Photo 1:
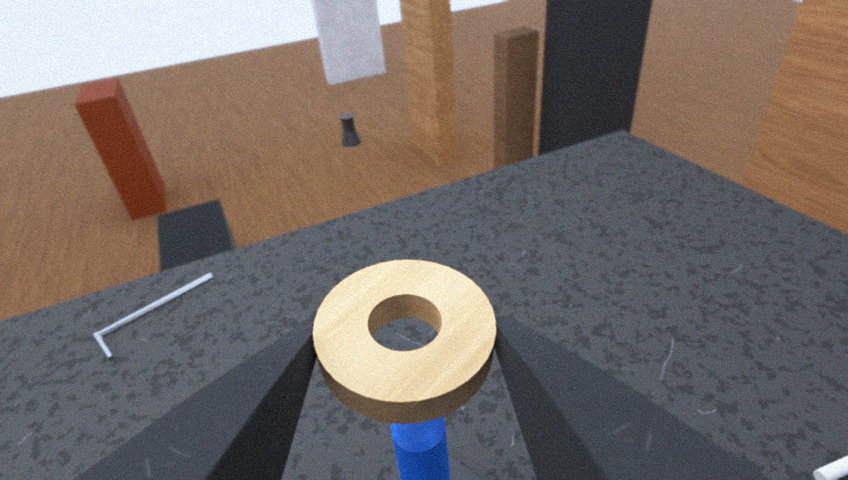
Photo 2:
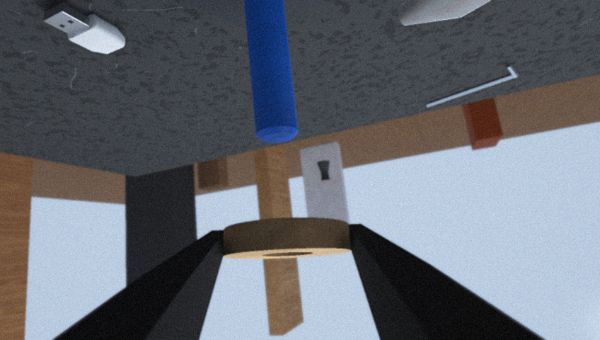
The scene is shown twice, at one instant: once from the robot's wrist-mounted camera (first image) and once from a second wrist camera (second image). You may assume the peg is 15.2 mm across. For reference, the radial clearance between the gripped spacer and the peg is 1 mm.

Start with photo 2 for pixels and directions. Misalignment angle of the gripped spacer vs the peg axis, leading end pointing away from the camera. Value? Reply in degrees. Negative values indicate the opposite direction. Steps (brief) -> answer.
If it were straight, the gripped spacer would be seen about 87° from end-on
It's seen about 82° from end-on
Its rear end leans 87 - 82 = 5° nearer to the camera, so its leading end points further from the camera
Final answer: 5
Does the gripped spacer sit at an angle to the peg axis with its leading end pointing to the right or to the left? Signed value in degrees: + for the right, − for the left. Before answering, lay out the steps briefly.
Leading end at [286, 227]
10 mm back along its center line: [287, 258]
If it were straight, that would be at [289, 258]
The difference has a component of 1.9 px to the left
At about 3.03 px/mm, that's 1.9 / 3.03 = 0.6 mm
Its rear end leans asin(0.6 / 10) = 3° that way, so its leading end points to the right
Final answer: 3
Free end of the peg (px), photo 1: [417, 423]
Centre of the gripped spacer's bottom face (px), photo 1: [406, 345]
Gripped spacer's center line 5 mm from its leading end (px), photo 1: [405, 331]
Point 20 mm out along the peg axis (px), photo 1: [410, 376]
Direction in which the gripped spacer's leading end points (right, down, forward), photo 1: [0.01, 0.76, 0.65]
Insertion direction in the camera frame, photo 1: [0.08, 0.81, 0.58]
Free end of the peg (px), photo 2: [277, 138]
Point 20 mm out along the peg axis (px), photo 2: [283, 193]
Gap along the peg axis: 31.8 mm
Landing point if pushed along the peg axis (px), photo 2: [277, 138]
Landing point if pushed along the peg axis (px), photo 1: [417, 423]
